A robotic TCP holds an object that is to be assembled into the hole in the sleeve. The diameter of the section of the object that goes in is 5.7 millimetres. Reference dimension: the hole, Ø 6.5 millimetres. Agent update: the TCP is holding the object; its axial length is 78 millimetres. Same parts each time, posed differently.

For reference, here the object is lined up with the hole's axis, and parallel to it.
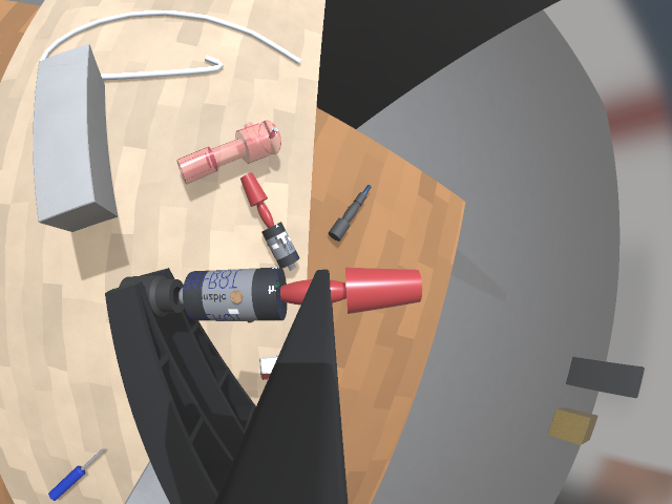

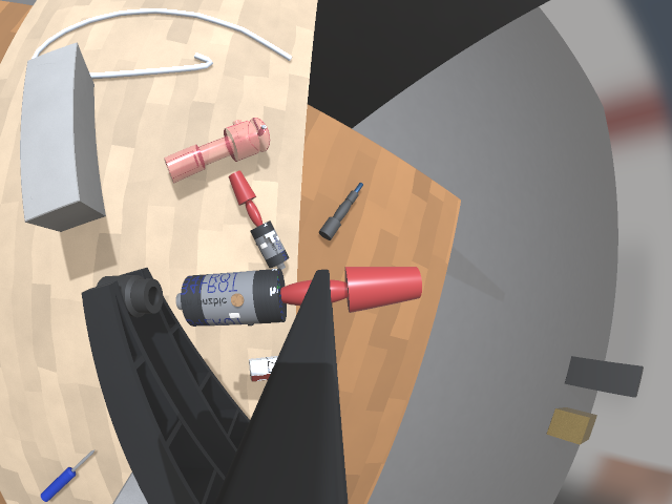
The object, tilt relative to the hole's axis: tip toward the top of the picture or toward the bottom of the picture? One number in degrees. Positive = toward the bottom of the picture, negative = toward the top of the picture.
+2
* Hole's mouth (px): [153, 296]
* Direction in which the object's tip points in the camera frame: [-1.00, 0.09, -0.03]

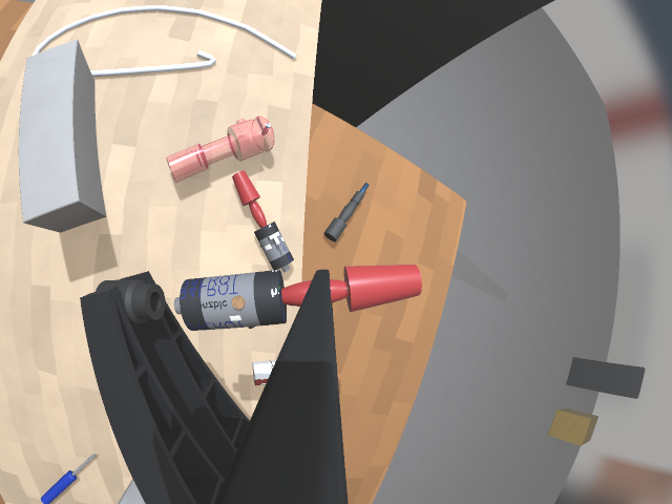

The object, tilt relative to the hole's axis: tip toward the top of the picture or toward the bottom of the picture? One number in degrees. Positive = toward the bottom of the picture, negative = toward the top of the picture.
+4
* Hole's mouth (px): [155, 301]
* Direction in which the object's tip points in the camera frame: [-0.99, 0.11, -0.08]

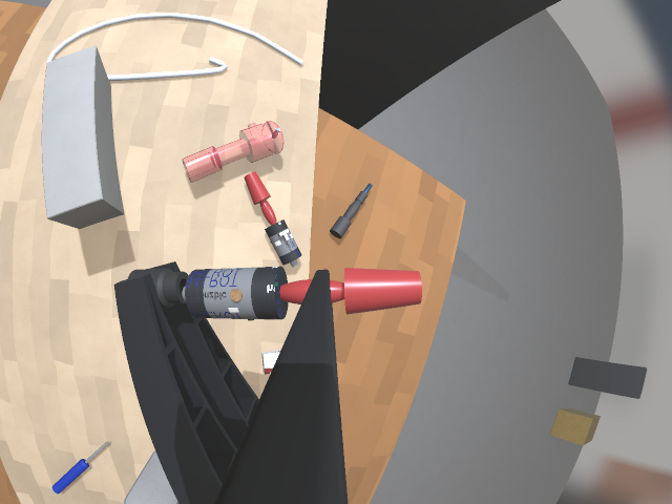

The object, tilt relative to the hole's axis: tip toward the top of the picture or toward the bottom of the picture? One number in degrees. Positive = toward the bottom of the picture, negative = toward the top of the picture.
-1
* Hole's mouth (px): [184, 287]
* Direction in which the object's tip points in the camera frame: [-0.99, 0.05, 0.09]

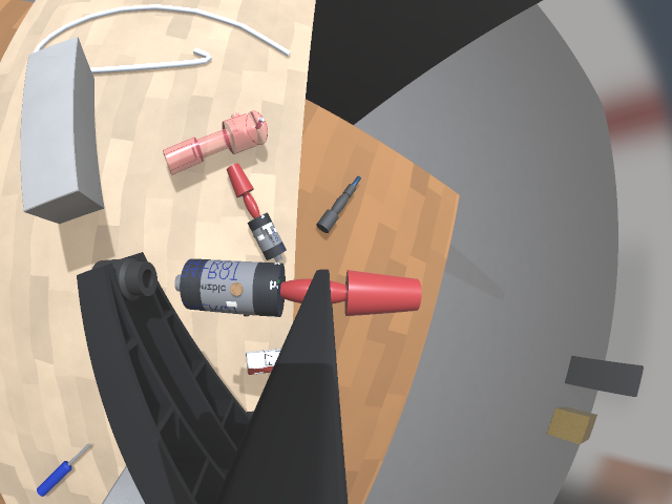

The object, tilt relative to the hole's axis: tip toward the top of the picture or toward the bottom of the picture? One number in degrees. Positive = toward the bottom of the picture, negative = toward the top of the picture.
-6
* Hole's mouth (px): [148, 278]
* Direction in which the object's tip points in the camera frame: [-1.00, -0.04, -0.03]

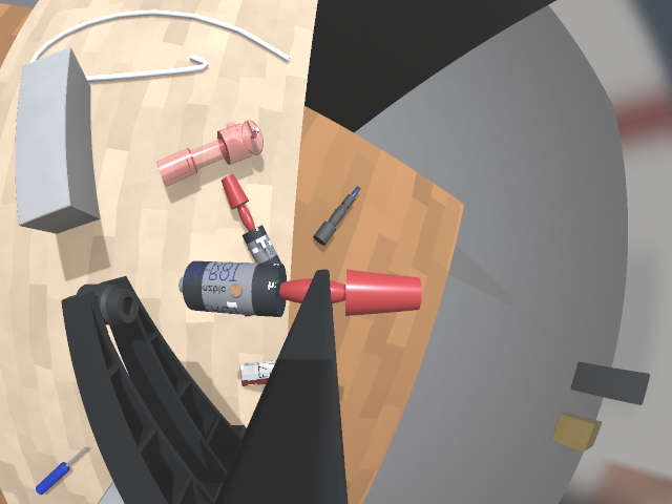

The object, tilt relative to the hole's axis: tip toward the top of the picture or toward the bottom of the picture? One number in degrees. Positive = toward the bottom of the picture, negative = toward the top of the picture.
-4
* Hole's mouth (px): [128, 305]
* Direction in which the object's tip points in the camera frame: [-1.00, -0.02, 0.04]

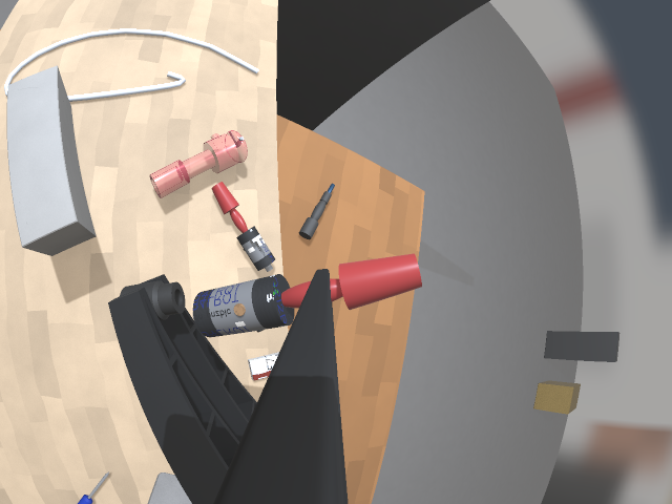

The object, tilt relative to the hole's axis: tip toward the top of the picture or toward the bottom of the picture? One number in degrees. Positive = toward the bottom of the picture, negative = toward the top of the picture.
+2
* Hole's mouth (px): [178, 297]
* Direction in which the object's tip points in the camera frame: [-0.96, 0.23, 0.18]

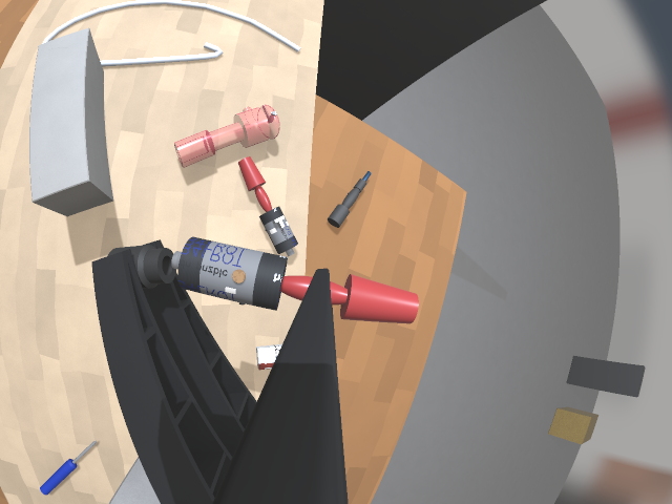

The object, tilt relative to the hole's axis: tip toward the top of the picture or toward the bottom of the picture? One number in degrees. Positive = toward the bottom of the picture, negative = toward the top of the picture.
-15
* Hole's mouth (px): [167, 265]
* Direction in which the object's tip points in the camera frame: [-0.97, -0.21, -0.11]
